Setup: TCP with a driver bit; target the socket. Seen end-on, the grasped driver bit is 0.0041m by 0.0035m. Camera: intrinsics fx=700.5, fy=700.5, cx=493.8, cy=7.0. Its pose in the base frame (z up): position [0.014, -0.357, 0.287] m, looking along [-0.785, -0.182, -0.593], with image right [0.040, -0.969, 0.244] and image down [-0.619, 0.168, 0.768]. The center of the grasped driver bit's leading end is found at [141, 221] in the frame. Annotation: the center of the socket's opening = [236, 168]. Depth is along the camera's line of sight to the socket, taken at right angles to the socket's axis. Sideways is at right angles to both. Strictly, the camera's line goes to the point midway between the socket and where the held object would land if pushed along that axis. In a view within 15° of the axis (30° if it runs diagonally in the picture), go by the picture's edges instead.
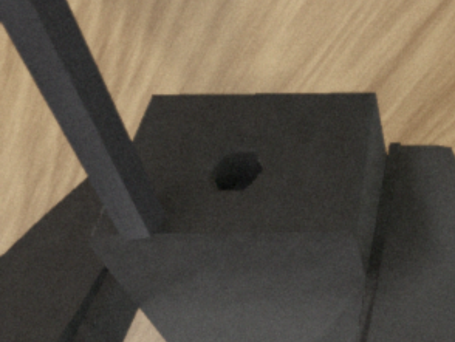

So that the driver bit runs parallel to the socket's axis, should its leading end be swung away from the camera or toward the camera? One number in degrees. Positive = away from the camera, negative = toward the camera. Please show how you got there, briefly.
If it were straight, the driver bit would be seen about 38° from end-on
It's seen about 35° from end-on
Its tail end leans 38 - 35 = 3° toward the camera, so its leading end points away from the camera
Final answer: -3

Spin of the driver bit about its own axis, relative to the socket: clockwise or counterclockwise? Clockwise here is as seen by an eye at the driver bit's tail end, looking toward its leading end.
Counterclockwise

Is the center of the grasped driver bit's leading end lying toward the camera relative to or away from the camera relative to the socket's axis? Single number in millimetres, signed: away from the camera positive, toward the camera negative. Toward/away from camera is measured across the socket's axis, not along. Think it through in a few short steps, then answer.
Leading end at [141, 221], socket at [236, 168]
Gap along the axis ≈ 0.6 mm
Pushed straight in, it lands at [143, 225]
Its miss has a component of 4.2 px toward the camera
Scale that way ≈ 8.91 px/mm
Offset = 4.2 / 8.91 = 0.5 mm
Final answer: -0.5

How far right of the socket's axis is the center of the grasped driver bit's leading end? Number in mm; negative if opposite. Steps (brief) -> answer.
Leading end at [141, 221], socket at [236, 168]
Gap along the axis ≈ 0.6 mm
Pushed straight in, it lands at [143, 225]
Its miss has a component of 108.2 px left
Scale that way ≈ 12.7 px/mm
Offset = 108.2 / 12.7 = 8.5 mm
Final answer: -8.5

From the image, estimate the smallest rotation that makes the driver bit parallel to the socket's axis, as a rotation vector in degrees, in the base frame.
[1, 1, 4]

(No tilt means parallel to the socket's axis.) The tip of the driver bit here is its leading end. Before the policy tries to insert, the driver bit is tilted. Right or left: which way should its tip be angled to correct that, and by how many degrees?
Right, 4 degrees

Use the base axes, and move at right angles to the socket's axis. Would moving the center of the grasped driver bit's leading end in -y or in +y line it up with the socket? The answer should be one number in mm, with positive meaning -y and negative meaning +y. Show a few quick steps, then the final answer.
Move right ≈ 8.5 mm, along [-0.06, -0.91, -0.40]
Move away from the camera ≈ 0.5 mm, along [-0.14, 0.41, -0.90]
y: 8.5 × -0.91 + 0.5 × 0.41 = -7.5 mm
Final answer: 7.5

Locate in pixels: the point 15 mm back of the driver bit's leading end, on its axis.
[84, 111]

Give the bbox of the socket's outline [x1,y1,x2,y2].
[211, 149, 261, 188]

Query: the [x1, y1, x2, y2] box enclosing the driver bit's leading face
[116, 201, 165, 242]

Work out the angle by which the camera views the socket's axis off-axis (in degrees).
38°

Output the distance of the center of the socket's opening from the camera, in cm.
7.0 cm

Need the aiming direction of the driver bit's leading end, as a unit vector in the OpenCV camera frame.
[-0.08, 0.72, 0.68]

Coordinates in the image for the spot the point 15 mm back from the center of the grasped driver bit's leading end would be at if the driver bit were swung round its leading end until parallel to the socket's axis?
[67, 110]
